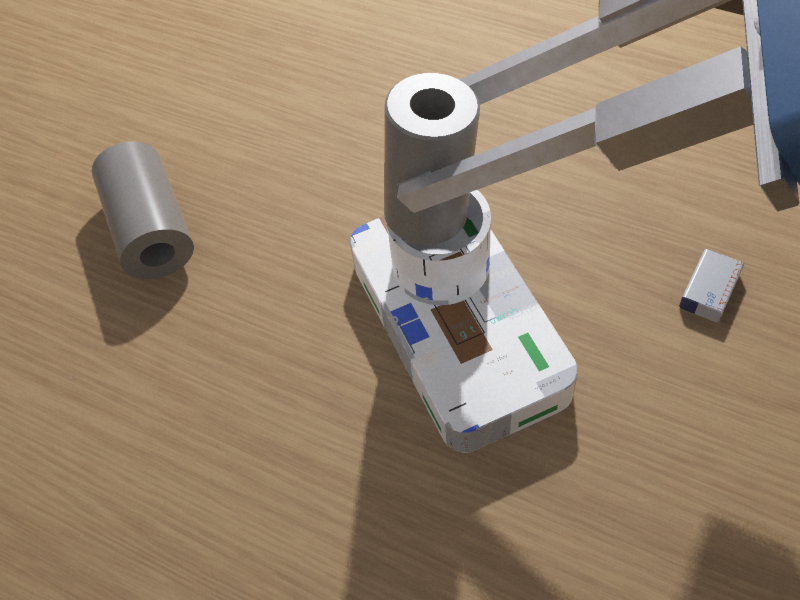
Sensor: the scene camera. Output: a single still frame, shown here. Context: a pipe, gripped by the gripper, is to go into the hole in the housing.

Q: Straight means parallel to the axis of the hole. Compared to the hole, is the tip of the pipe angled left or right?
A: Left.

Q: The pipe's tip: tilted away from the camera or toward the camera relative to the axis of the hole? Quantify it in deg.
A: Toward, 2°

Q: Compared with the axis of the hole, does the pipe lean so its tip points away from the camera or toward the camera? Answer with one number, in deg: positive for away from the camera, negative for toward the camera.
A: -2

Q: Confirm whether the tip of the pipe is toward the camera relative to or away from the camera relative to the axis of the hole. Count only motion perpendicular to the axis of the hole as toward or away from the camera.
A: Away

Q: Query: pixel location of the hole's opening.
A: x=438, y=217

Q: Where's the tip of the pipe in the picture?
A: x=425, y=211

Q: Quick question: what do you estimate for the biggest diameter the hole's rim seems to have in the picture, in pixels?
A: 89 px

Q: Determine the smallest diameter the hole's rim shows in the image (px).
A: 71 px

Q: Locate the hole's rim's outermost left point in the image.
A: x=394, y=220

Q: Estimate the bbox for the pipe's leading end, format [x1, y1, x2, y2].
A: [383, 180, 466, 244]

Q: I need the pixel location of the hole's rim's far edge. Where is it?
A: x=436, y=183

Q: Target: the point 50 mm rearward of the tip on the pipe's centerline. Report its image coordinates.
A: x=431, y=118

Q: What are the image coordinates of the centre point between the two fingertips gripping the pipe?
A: x=411, y=156

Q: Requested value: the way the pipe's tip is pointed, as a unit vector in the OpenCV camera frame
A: [-0.02, 0.57, 0.82]

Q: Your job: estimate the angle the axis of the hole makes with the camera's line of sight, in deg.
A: 37°

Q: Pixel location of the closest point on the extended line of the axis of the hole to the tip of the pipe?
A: x=438, y=212

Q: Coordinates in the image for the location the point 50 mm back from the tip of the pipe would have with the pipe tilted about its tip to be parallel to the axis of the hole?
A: x=419, y=123

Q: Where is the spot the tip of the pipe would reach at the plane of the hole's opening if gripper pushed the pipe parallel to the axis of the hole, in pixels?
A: x=425, y=216
